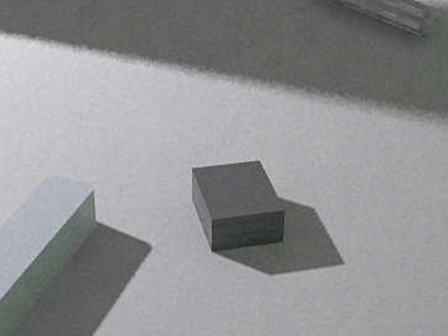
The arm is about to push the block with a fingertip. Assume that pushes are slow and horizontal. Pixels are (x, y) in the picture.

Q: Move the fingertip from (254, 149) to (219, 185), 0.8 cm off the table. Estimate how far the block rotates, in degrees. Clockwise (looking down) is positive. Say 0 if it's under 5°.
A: -18
